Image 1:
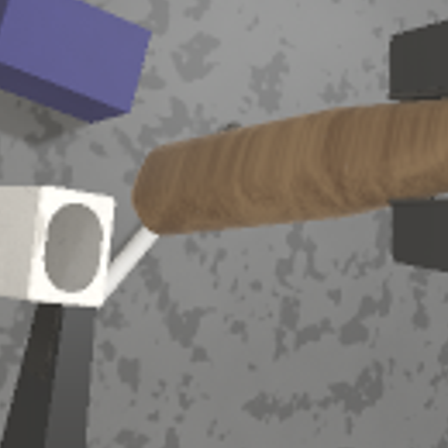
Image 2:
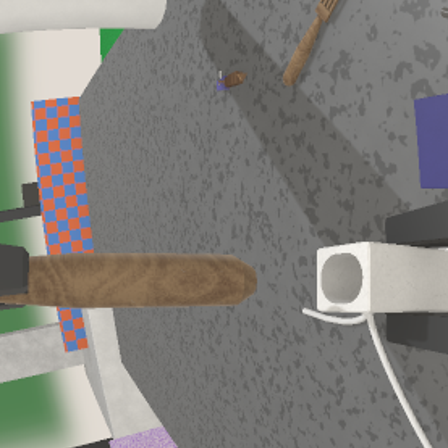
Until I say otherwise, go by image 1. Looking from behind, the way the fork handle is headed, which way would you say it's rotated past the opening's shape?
Clockwise.

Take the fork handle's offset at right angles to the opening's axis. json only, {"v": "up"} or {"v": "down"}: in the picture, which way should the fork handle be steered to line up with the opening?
{"v": "down"}

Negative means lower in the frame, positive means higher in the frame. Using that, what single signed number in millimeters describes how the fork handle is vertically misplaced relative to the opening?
+9.2 mm

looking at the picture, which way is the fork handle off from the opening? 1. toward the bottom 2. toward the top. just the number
2

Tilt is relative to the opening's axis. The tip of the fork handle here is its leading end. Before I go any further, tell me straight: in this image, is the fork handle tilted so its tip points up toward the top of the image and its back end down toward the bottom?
No

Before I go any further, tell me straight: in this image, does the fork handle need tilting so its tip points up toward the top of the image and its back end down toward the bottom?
Yes
